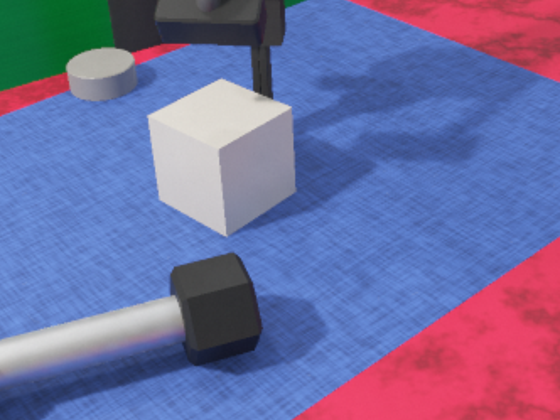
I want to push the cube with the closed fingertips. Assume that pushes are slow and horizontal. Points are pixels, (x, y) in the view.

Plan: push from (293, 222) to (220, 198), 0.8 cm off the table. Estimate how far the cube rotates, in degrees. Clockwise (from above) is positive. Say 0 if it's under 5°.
17

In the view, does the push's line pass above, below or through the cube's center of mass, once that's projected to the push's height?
Below it

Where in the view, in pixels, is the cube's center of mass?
(223, 154)
